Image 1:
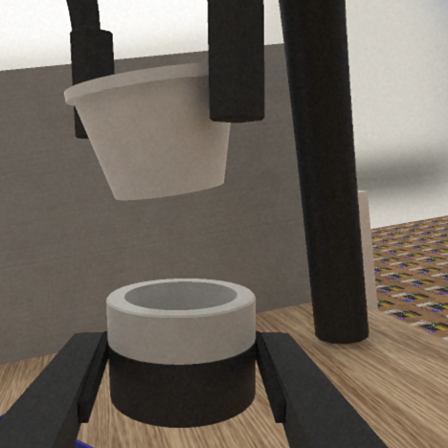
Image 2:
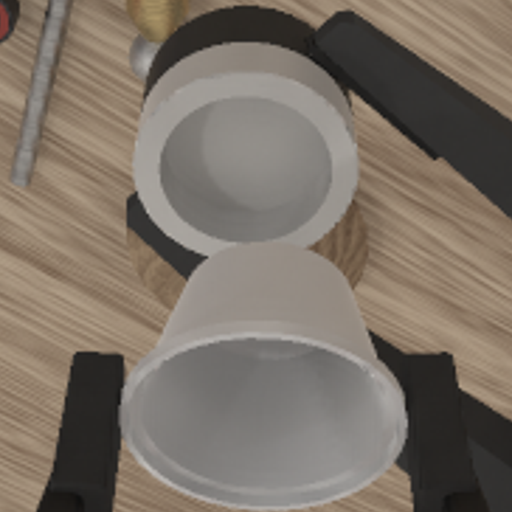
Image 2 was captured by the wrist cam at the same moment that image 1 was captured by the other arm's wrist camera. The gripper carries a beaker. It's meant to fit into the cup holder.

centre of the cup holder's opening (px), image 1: [180, 294]
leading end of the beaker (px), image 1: [169, 190]
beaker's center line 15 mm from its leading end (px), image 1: [159, 120]
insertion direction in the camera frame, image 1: [0.02, 0.99, 0.12]
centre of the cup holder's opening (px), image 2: [245, 172]
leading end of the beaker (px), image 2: [268, 302]
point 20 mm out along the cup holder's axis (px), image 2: [244, 247]
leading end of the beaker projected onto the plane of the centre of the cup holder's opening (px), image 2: [267, 205]
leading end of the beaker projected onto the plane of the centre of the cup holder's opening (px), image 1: [172, 301]

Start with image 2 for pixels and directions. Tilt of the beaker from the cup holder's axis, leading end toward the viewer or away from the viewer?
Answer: toward

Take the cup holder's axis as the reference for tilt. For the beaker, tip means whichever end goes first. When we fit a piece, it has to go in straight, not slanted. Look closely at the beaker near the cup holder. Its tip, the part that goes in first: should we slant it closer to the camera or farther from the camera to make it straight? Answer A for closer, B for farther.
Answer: B

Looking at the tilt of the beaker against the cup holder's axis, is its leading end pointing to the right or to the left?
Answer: right

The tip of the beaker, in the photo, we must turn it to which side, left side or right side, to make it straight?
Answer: left

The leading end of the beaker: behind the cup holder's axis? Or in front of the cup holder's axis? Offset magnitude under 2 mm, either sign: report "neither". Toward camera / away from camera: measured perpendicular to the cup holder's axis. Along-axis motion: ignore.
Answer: behind

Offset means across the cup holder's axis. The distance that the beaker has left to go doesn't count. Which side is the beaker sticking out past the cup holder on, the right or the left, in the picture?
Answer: right

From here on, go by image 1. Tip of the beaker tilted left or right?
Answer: Right

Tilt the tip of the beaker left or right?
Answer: Left
